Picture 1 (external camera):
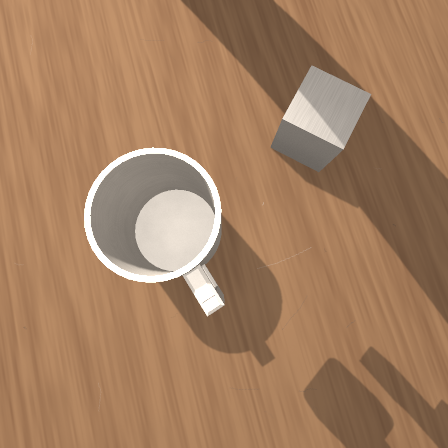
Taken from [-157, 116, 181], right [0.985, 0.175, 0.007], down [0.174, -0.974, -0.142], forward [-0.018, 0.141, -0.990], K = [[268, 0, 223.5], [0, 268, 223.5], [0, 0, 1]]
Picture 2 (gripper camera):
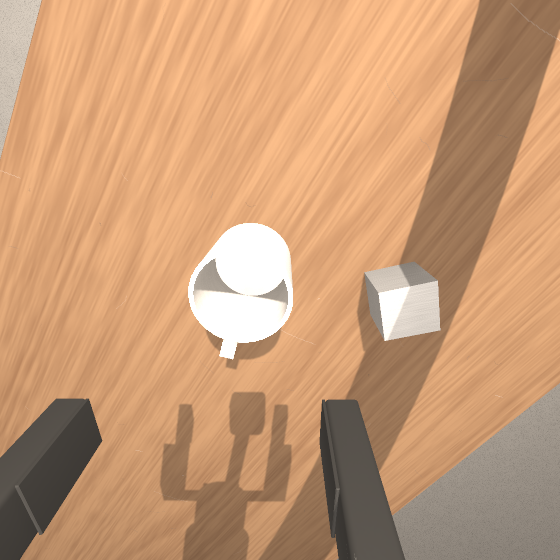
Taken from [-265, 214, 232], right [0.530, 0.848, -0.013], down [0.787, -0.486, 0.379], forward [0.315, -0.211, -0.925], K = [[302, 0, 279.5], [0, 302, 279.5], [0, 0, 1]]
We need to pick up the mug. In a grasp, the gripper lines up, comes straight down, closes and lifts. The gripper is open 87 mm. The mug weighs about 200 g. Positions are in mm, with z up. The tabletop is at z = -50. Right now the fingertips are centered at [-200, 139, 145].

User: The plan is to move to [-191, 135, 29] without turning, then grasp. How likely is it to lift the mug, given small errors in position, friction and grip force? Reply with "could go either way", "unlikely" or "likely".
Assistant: likely

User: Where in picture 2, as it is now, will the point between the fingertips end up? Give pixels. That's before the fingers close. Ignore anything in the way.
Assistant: [246, 306]
